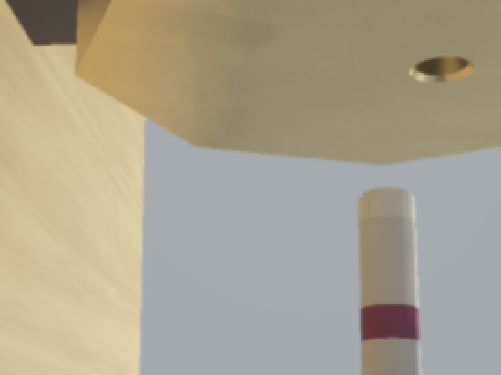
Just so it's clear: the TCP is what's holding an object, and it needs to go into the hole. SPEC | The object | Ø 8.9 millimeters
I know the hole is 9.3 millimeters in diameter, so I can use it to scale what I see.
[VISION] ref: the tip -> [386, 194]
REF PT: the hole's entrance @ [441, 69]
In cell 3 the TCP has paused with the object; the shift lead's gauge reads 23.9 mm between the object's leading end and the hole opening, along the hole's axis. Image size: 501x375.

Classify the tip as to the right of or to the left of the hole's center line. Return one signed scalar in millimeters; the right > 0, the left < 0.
-10.6

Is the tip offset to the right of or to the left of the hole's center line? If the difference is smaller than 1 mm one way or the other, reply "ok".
Left

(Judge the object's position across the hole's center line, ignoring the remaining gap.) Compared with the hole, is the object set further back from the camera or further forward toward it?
Further forward

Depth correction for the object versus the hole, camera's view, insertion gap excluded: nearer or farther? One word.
farther

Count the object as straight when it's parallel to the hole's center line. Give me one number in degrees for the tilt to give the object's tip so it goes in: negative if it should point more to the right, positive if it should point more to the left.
+2°

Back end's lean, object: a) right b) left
b

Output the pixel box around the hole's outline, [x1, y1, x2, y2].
[414, 59, 469, 80]

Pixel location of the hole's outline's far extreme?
[441, 80]

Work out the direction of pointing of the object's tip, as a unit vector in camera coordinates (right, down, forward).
[0.00, -0.93, 0.37]

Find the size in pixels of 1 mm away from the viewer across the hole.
2.2

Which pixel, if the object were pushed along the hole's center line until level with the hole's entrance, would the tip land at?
[377, 55]

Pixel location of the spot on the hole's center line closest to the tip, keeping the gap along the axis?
[453, 204]

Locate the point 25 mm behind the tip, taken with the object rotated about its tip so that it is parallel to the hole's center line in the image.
[396, 357]

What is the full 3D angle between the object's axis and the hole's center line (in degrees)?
2 degrees
